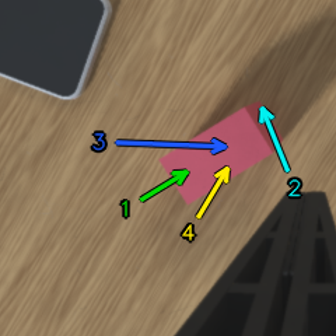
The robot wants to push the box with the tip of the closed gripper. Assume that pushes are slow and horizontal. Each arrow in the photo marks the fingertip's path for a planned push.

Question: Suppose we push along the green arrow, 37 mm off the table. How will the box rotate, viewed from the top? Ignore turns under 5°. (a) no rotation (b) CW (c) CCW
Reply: a
